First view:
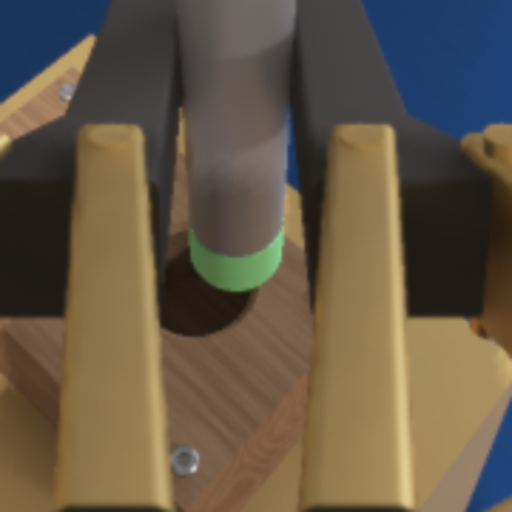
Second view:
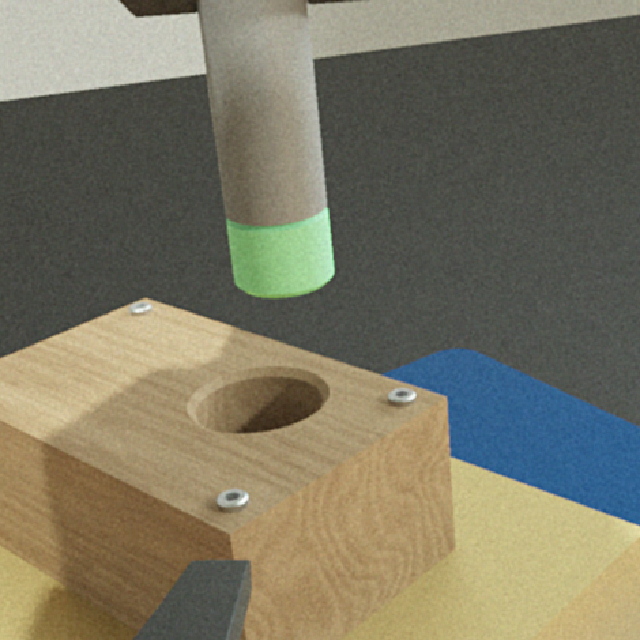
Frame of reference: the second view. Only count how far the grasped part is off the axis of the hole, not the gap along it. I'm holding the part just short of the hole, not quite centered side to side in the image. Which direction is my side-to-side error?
Rightward.
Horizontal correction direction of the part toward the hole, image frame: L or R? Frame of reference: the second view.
L
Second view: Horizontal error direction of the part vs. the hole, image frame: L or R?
R
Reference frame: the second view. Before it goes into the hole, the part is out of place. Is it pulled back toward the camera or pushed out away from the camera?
Pulled back
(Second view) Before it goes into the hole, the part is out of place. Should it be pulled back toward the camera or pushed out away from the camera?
Pushed out
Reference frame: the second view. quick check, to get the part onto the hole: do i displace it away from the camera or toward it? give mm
away from the camera, 9 mm
